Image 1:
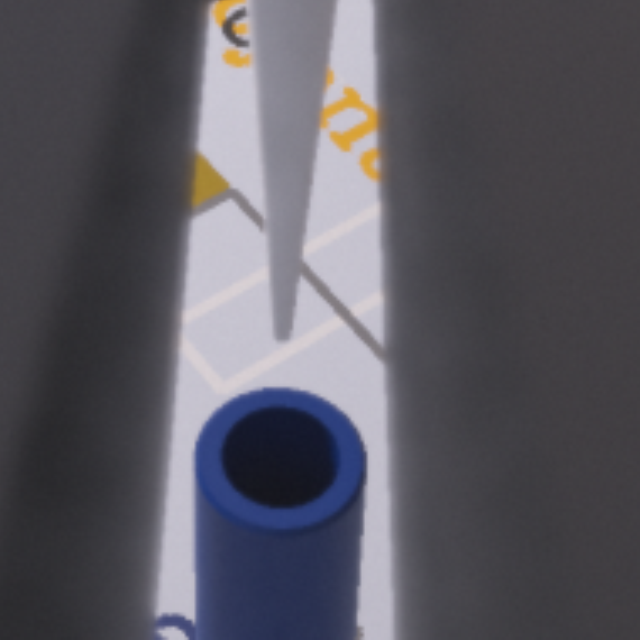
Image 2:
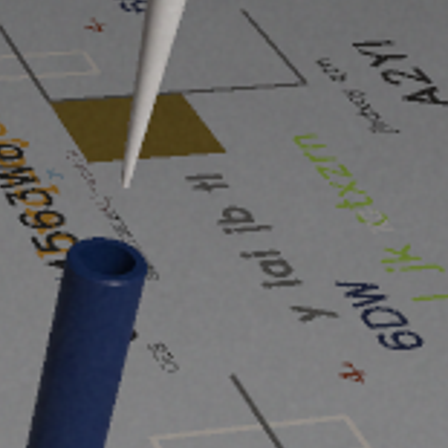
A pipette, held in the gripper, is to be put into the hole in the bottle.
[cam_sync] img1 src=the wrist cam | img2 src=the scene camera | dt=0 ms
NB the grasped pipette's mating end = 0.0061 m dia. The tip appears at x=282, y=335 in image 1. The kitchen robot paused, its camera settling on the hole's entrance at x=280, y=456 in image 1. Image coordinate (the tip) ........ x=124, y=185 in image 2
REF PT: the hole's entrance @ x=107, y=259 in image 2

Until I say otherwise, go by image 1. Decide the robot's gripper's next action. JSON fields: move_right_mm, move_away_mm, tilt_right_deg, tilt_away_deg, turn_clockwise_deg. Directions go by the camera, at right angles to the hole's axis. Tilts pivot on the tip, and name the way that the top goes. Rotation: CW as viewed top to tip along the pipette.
{"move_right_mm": 0.1, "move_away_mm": -0.3, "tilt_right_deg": 0, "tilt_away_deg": 0, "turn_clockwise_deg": 0}
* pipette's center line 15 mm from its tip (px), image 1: x=286, y=183
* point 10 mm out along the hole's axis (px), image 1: x=283, y=367
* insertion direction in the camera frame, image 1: [0.02, 0.78, 0.62]
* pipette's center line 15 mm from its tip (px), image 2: x=145, y=92
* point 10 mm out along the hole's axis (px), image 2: x=120, y=201
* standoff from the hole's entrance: 13.0 mm
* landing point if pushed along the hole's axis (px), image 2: x=107, y=260
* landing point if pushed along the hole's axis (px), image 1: x=279, y=452
